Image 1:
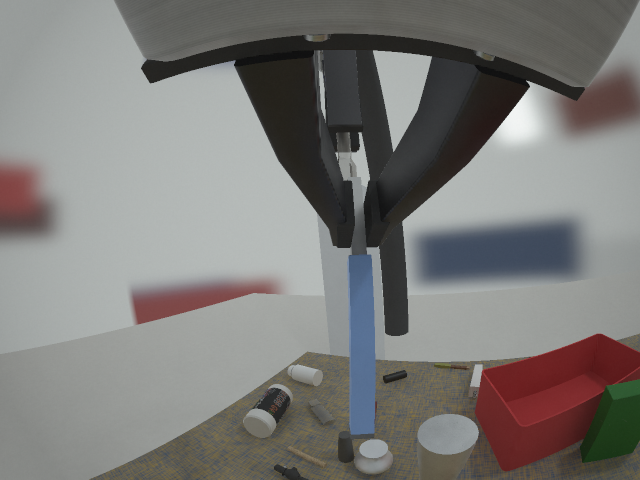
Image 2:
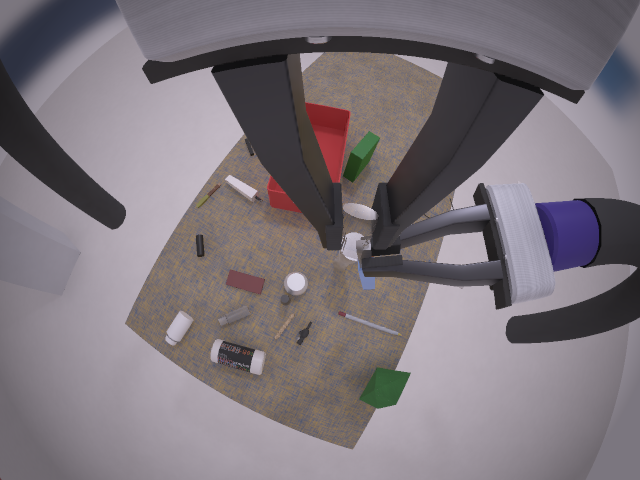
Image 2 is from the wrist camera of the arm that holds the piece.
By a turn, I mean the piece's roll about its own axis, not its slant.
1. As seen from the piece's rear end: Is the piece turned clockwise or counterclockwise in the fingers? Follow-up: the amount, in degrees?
Clockwise, 20°
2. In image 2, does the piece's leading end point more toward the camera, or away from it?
Away
